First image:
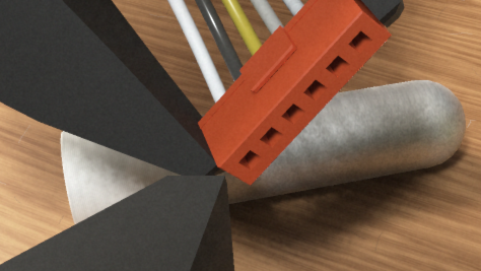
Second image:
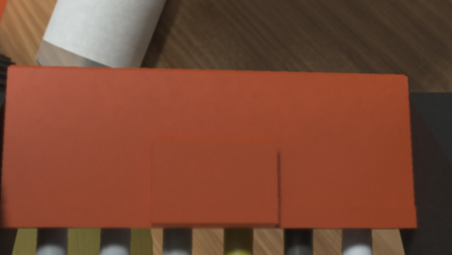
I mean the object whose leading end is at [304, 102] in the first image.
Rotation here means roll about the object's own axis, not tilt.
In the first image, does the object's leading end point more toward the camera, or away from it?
toward
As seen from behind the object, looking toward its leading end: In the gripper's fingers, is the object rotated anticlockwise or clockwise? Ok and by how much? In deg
clockwise, 7 deg
